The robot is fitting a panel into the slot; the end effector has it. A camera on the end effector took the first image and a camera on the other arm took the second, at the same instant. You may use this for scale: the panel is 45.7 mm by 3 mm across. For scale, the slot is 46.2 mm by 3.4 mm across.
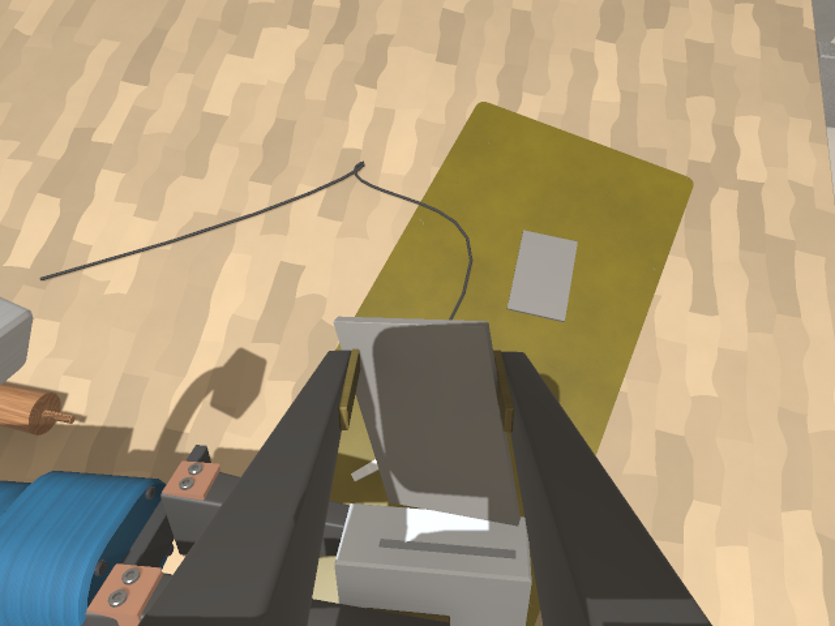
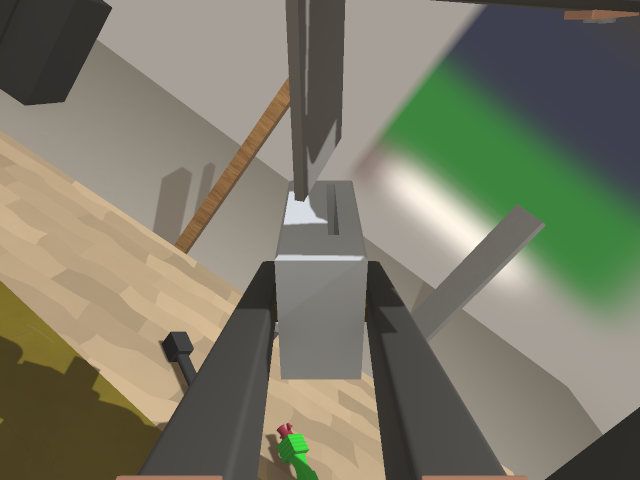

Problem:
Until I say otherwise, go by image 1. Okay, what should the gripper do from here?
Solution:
Swing the panel's rear end 11 degrees to the right, pivoting on its tip. Twist it 16 degrees anticlockwise, as seen from its rear end. Move the panel 1.3 mm to the left and 3.9 mm toward the viewer. Then push it straight in.
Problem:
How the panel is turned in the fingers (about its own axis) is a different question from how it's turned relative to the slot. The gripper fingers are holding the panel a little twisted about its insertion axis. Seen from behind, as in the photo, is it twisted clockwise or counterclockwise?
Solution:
Clockwise
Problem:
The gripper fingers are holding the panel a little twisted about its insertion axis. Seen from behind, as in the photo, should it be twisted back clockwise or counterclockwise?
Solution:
Counterclockwise
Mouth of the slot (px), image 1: (447, 548)
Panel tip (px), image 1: (451, 510)
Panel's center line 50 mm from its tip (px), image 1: (423, 390)
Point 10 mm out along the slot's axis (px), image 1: (447, 528)
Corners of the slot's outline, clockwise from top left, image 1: (380, 538), (515, 550), (516, 558), (378, 547)
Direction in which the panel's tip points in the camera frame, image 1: [0.20, 0.86, 0.47]
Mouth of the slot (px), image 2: (331, 205)
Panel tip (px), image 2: (320, 166)
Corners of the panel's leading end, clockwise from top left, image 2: (333, 137), (341, 138), (304, 202), (294, 200)
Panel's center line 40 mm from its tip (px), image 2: (320, 40)
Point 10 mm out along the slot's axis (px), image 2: (332, 178)
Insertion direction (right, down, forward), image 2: [0.00, 0.89, 0.46]
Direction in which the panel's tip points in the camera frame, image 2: [0.00, 0.79, 0.62]
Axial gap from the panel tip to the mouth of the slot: 14.1 mm
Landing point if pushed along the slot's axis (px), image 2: (320, 204)
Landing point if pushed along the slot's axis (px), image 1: (451, 539)
